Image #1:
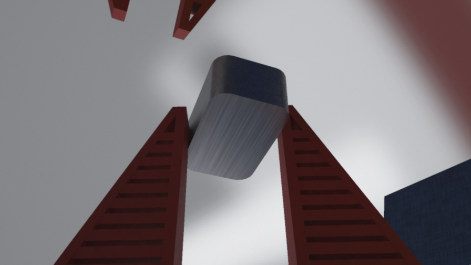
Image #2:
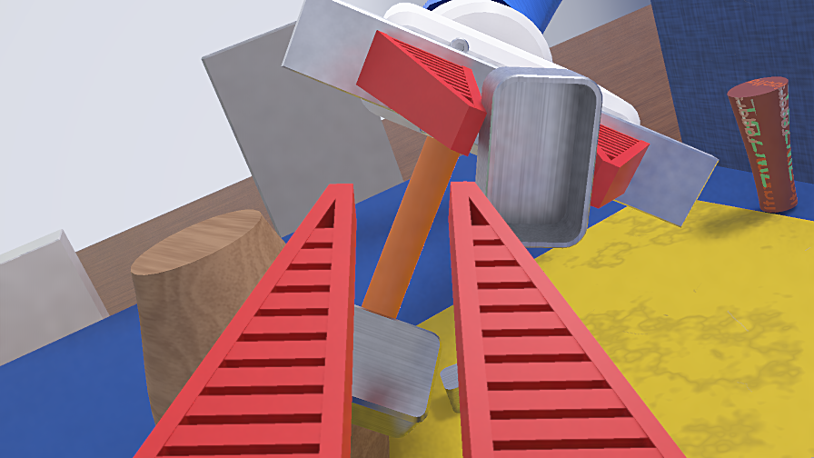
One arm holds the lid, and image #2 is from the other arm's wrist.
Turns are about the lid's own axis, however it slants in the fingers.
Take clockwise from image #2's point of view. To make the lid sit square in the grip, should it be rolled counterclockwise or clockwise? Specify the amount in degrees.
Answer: Clockwise, 20°

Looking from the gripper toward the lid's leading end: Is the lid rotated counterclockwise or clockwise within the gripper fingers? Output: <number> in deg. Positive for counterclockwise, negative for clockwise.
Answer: -20

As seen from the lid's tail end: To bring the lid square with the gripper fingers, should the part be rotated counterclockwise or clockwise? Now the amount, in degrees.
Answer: Counterclockwise, 20°

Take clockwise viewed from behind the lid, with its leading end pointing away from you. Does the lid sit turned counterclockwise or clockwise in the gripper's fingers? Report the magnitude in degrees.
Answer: Clockwise, 20°
